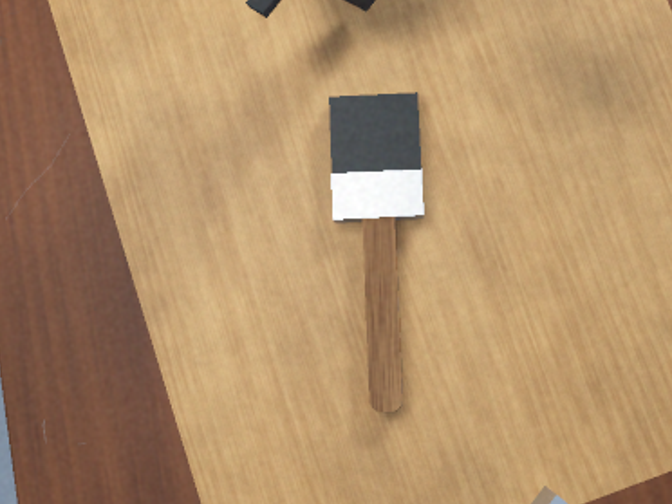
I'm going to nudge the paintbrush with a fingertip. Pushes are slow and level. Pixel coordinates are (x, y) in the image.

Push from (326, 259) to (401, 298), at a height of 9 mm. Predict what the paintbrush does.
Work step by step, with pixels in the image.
In the image, it goes mostly right.
The center of mass is at (378, 216).
The push's line passes below the center of mass.
Pushing right, below the center of mass, turns it counterclockwise.
Answer: It slides, and turns counterclockwise by about 20° (seen from above).
